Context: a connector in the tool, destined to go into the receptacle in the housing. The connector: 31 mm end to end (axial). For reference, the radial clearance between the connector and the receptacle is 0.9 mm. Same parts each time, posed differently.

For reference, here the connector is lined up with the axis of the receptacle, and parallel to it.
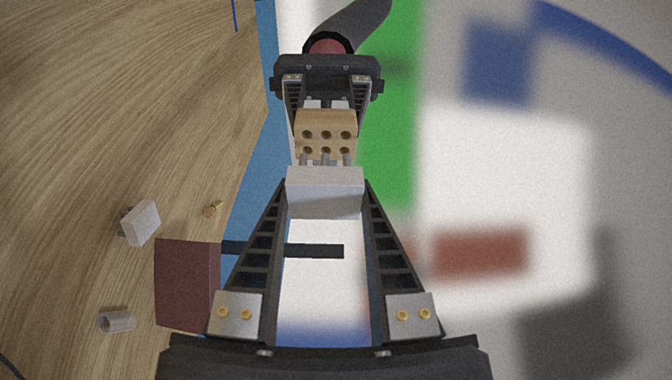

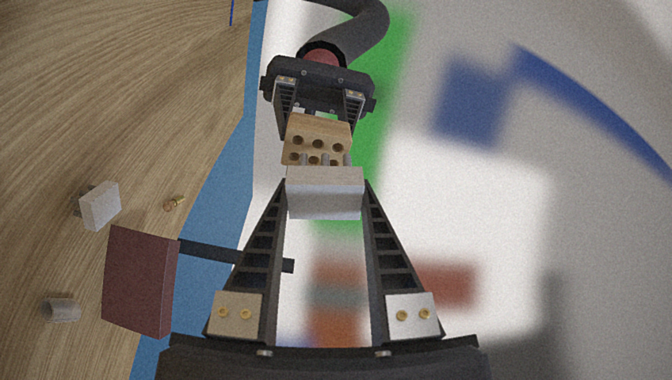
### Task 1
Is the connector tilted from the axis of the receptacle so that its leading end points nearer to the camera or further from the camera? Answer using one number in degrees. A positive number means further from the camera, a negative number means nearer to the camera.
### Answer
-3
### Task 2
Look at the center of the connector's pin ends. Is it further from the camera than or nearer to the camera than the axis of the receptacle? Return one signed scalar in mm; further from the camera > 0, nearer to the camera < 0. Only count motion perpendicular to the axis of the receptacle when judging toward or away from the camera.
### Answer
1.1
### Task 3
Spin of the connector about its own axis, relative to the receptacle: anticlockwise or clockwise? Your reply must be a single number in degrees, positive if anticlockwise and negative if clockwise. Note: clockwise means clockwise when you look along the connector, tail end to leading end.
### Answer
12
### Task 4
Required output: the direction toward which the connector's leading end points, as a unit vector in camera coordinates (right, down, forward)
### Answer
[-0.02, -0.70, 0.72]
